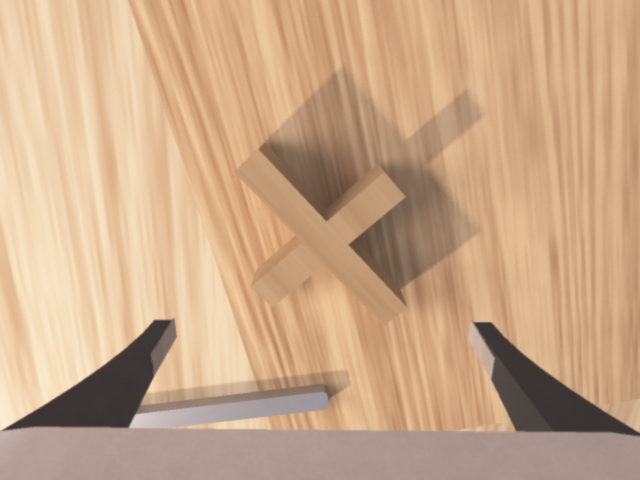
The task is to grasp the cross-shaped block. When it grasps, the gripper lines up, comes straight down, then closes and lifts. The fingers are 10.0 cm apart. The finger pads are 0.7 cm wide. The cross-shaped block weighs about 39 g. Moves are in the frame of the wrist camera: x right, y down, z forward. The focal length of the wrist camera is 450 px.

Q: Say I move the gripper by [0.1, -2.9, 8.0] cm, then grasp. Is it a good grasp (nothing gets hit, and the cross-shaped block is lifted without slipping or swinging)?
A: Yes.
